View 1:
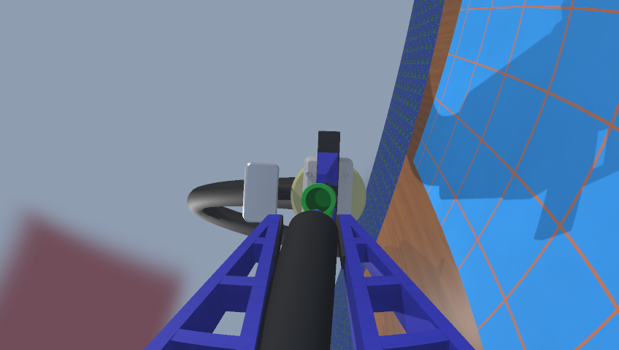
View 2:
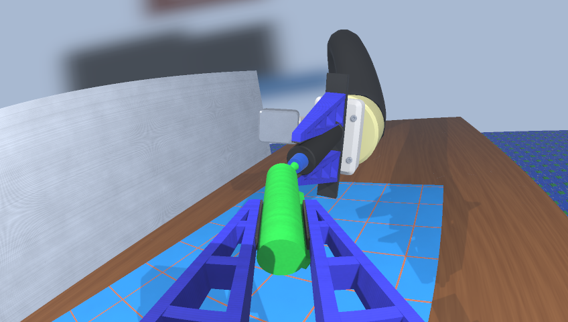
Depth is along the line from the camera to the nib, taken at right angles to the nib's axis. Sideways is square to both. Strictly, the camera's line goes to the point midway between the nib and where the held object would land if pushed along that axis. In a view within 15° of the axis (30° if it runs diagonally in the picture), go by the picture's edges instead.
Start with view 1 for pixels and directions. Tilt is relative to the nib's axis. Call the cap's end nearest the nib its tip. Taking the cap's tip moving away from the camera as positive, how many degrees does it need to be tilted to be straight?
25°
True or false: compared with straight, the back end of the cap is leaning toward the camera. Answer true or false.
false
